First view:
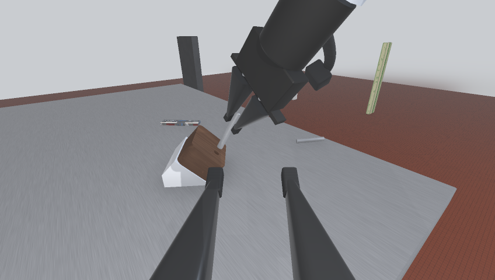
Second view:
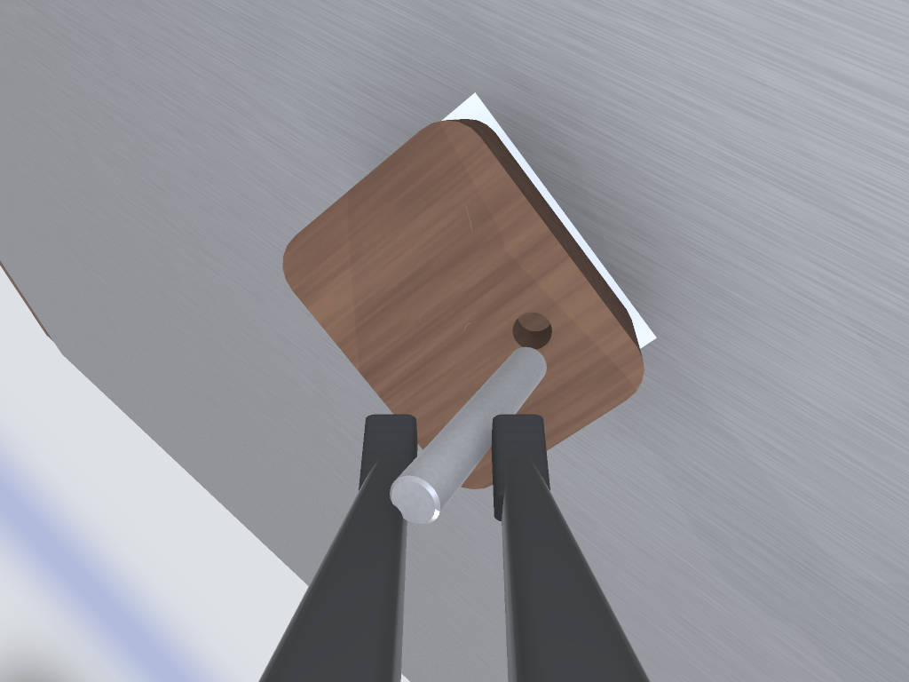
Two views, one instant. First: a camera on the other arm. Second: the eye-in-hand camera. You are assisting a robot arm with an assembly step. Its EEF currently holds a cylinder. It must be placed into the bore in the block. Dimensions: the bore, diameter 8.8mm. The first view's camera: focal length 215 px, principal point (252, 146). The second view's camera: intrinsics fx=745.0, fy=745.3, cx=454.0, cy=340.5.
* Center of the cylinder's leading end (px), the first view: (219, 147)
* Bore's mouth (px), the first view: (216, 152)
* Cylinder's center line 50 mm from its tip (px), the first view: (236, 117)
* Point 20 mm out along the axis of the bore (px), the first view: (225, 143)
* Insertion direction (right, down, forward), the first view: [-0.69, 0.67, 0.28]
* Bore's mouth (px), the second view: (532, 331)
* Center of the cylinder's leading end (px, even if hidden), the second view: (528, 364)
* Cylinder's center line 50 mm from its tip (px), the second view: (432, 479)
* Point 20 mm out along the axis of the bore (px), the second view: (527, 359)
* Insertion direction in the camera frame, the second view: [0.15, -0.29, 0.95]
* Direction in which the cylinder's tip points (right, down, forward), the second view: [0.38, -0.33, 0.86]
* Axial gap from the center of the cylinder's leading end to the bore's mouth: 11 mm
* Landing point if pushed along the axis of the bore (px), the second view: (531, 349)
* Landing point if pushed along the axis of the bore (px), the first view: (214, 152)
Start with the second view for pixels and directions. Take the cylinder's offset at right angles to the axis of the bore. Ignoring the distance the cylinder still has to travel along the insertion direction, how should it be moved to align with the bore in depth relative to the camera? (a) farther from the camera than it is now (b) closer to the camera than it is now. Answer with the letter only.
b
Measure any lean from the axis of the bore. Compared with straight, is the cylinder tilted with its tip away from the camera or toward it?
It's tilted with its tip toward the camera.
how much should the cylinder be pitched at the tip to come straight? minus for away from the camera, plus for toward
-5.6°
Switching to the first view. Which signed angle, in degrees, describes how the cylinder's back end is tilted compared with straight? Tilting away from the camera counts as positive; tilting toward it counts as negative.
+2.0°
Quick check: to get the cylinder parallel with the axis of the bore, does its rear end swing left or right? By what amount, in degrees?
Right, 14.4 deg
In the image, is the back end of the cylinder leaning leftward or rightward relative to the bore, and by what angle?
Leftward, 14.4°
